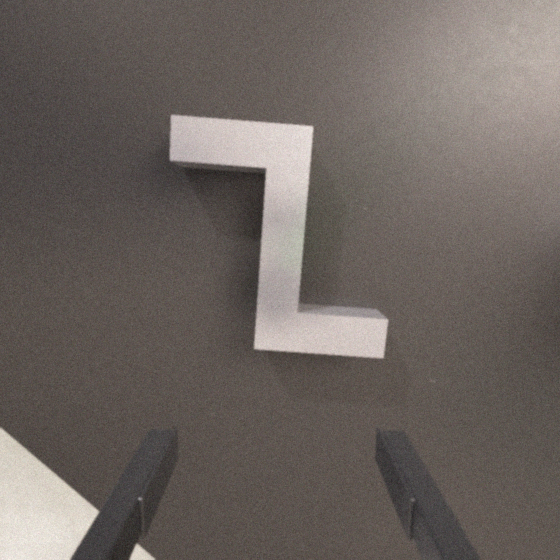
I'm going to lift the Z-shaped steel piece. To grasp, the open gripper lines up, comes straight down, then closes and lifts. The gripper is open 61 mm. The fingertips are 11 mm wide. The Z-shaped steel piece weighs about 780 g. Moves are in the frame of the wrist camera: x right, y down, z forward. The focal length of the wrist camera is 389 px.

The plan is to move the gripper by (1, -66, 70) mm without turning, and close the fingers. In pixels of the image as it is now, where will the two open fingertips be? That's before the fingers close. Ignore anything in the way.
(216, 247) and (341, 248)

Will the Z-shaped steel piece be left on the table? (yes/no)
yes
